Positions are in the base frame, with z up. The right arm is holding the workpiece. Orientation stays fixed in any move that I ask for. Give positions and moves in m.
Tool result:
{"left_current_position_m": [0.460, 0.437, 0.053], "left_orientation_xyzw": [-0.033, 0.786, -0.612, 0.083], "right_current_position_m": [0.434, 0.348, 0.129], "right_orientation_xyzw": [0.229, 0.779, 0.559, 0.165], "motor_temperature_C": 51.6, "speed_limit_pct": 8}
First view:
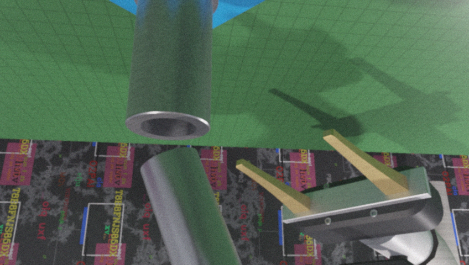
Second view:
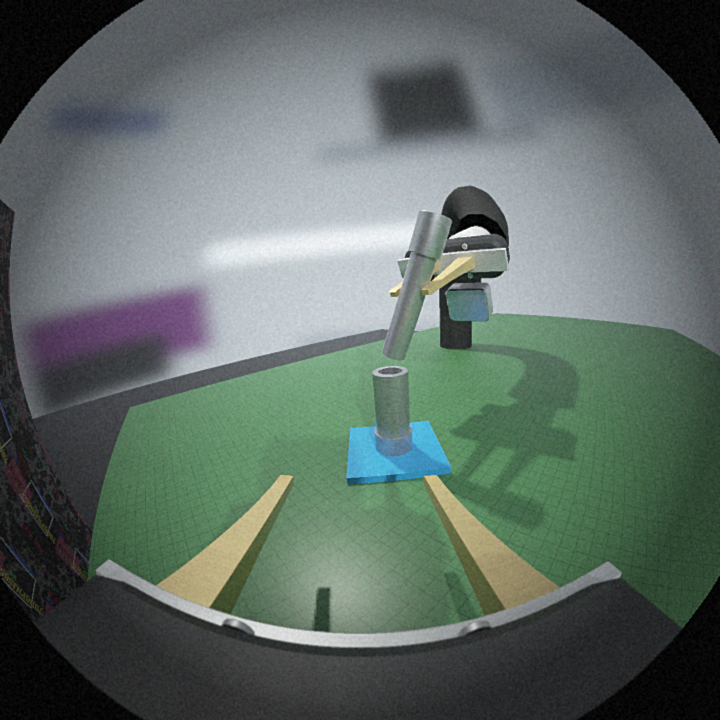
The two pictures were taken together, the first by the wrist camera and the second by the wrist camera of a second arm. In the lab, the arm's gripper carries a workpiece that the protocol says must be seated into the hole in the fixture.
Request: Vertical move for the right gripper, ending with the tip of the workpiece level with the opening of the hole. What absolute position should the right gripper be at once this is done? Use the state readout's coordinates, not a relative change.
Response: [0.434, 0.348, 0.117]
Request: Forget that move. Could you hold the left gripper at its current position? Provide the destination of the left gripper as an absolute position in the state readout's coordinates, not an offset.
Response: [0.460, 0.437, 0.053]
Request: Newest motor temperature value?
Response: 51.6 C
